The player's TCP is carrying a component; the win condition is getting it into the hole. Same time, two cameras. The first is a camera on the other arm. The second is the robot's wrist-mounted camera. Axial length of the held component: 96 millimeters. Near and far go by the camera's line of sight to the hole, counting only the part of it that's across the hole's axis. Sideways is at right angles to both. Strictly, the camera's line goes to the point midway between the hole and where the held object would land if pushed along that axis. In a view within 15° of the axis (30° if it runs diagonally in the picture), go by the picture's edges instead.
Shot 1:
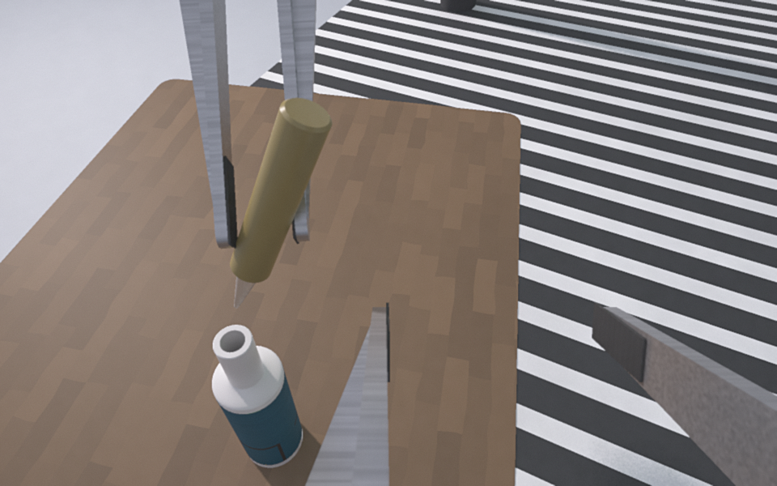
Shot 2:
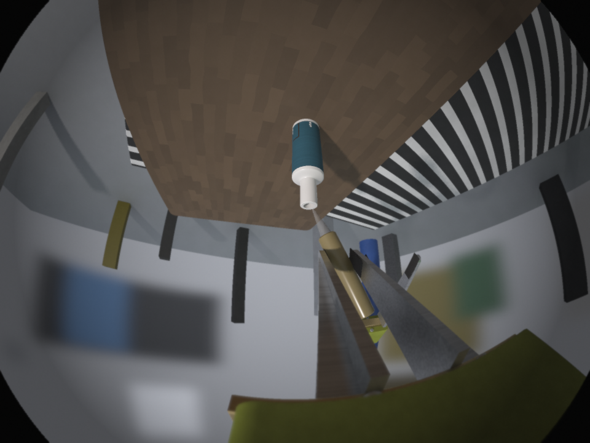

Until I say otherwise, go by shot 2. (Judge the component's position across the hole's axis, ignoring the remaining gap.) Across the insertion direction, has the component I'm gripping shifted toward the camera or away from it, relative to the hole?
It has shifted toward the camera.

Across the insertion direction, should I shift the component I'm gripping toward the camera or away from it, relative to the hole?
I should shift it away from the camera.

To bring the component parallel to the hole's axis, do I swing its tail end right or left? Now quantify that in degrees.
Left, 24°

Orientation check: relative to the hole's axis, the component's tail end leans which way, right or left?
Right
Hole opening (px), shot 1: (232, 341)
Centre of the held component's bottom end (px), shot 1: (236, 306)
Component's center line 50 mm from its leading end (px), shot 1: (267, 222)
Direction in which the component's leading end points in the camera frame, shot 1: [-0.39, 0.66, 0.64]
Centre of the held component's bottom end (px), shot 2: (313, 209)
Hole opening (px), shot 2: (309, 205)
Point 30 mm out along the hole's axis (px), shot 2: (309, 237)
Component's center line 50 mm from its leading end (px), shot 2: (340, 263)
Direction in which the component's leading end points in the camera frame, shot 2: [-0.40, -0.85, 0.35]
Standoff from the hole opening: 9 mm
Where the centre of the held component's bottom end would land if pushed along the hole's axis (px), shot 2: (312, 200)
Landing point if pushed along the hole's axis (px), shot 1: (240, 318)

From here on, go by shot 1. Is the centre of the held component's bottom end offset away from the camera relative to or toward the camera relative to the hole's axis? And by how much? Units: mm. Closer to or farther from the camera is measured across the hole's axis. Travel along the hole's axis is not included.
Away, 9 mm

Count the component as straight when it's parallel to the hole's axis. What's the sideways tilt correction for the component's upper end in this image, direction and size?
Left, 22°
